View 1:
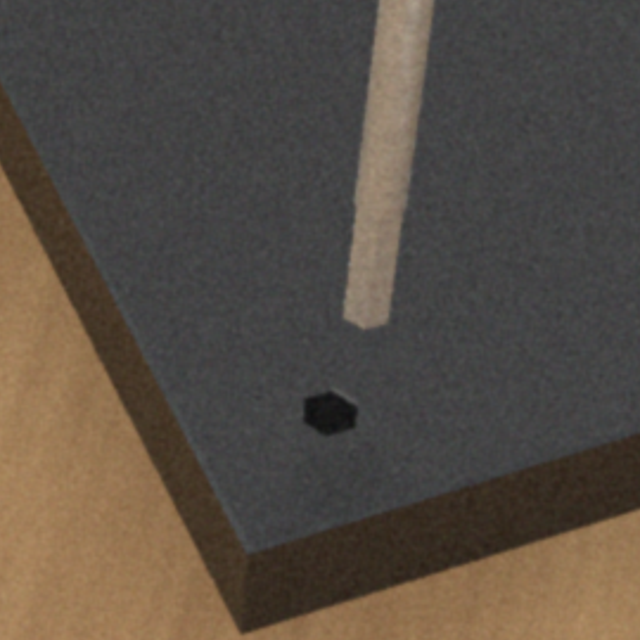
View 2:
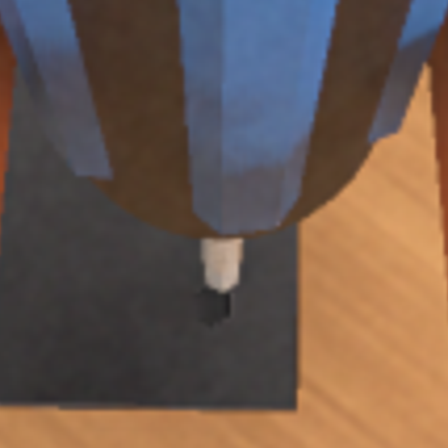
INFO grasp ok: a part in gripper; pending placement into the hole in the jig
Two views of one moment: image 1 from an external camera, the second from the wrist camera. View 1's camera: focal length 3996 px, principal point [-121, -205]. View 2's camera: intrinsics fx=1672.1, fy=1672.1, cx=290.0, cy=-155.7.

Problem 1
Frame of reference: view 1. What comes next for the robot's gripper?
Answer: Tilt the part's rear end 7° towards the camera, pivoting on its tip. Move the part 2 mm left and 1 mm towards the camera. Then slide it straight in.
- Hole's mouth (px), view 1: [329, 412]
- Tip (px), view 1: [366, 314]
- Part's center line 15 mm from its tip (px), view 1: [388, 144]
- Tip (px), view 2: [221, 274]
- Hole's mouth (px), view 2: [213, 305]
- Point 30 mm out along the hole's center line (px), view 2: [249, 278]
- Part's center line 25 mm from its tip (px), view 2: [222, 221]
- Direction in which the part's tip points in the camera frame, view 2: [-0.04, 0.41, 0.91]
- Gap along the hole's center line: 9 mm
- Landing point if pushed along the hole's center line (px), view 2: [212, 283]
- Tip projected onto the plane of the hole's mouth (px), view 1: [356, 401]
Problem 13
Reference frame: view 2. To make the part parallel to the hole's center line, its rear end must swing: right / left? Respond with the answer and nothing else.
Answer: Right
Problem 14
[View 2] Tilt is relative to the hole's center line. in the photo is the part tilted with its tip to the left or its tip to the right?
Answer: right
